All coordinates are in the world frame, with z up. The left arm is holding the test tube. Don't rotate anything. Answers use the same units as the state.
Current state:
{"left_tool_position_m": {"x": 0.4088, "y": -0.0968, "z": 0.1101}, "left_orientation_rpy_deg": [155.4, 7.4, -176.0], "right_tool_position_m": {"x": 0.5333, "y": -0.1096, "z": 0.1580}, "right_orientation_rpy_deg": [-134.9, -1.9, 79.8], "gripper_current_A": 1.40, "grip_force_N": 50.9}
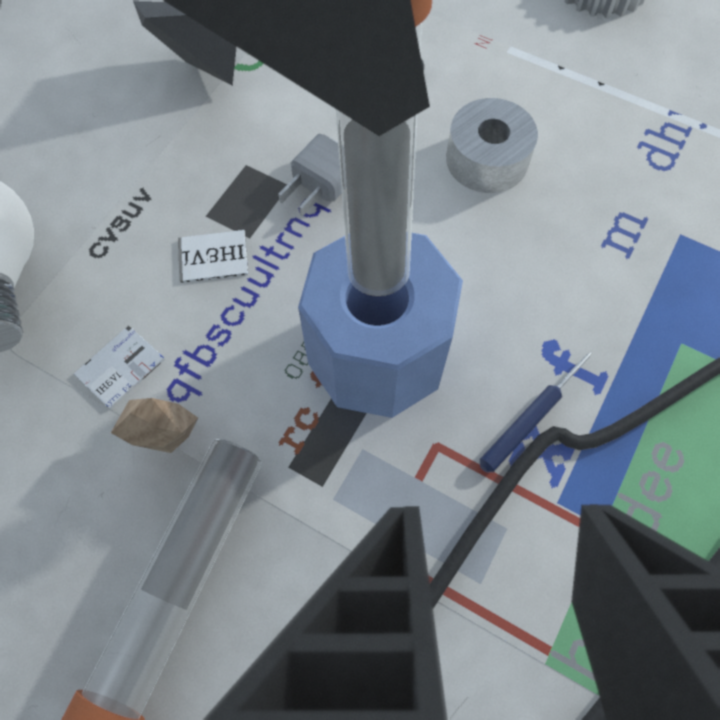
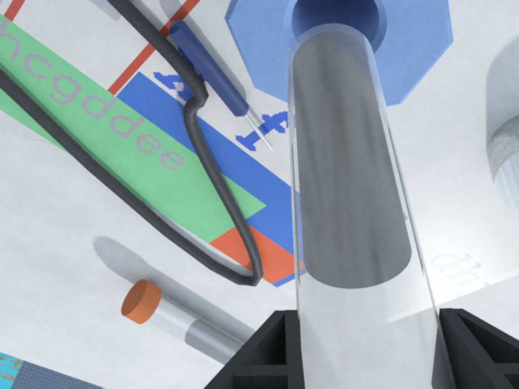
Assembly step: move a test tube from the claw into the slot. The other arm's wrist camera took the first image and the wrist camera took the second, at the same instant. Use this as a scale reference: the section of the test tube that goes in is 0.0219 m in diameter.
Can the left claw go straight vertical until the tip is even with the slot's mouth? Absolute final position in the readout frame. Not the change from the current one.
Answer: {"x": 0.4088, "y": -0.0968, "z": 0.0927}
